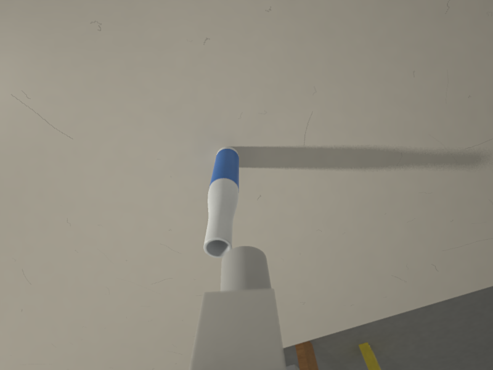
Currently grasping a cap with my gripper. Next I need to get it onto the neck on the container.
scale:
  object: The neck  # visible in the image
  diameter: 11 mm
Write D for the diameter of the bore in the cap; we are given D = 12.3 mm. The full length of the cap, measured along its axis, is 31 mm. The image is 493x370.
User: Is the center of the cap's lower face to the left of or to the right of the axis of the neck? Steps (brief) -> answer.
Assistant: Leading end at [244, 261], neck at [217, 248]
Gap along the axis ≈ 6.2 mm
Pushed straight on, it lands at [243, 248]
Its miss has a component of 26.1 px to the right
Scale that way ≈ 2.56 px/mm
Offset = 26.1 / 2.56 = 10.2 mm
So: Right
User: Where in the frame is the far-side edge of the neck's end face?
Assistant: [217, 258]
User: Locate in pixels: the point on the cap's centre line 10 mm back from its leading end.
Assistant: [245, 285]
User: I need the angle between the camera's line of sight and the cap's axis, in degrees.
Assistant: 51°
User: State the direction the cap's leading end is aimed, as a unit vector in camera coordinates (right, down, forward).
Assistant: [-0.06, -0.53, 0.84]
